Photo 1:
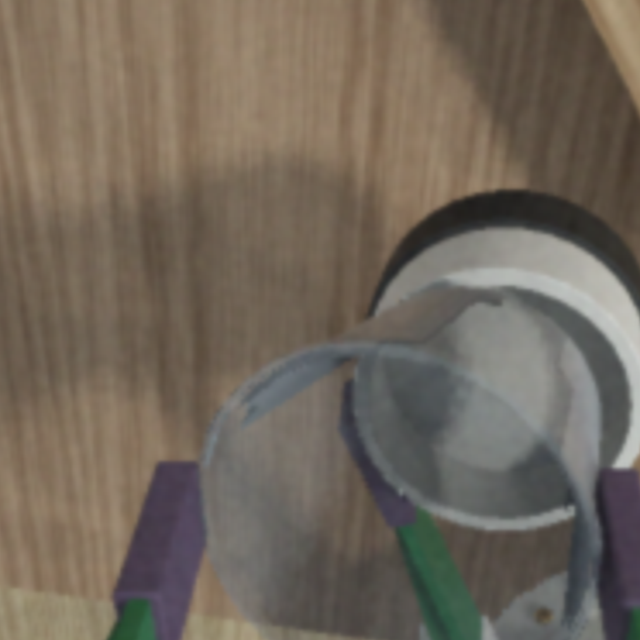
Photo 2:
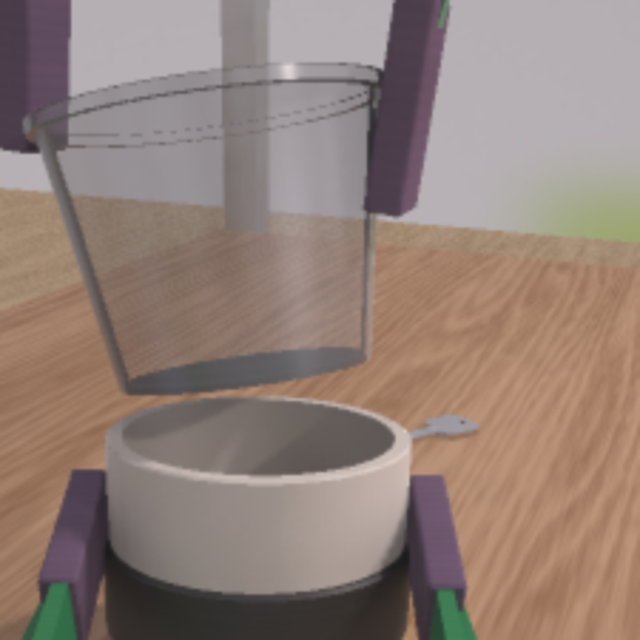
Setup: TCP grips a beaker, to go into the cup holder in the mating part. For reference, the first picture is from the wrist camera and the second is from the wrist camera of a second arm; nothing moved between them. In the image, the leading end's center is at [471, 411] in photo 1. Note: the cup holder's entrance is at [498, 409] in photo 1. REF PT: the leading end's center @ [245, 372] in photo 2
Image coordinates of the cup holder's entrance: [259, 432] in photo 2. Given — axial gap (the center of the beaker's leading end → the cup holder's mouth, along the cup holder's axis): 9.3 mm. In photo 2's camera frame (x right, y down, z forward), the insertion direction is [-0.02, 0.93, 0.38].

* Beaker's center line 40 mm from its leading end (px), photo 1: [396, 530]
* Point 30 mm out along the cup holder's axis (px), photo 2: [260, 251]
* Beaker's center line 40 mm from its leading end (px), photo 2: [210, 125]
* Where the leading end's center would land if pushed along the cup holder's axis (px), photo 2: [245, 424]
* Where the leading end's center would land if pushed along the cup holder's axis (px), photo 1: [477, 385]
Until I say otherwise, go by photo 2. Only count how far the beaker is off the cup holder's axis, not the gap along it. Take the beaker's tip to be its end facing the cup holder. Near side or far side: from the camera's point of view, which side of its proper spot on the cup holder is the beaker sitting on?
Far side
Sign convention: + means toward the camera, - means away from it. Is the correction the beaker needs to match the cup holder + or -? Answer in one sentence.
The correction is +.
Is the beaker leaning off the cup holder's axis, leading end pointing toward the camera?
Yes
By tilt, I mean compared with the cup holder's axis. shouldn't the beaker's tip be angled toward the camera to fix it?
no
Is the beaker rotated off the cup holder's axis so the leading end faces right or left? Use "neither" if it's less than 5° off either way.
Right
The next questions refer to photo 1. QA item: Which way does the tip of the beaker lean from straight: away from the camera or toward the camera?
The tip leans 2° away from the camera.
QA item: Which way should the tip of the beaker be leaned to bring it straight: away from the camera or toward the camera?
The tip should be leaned 2° toward the camera.
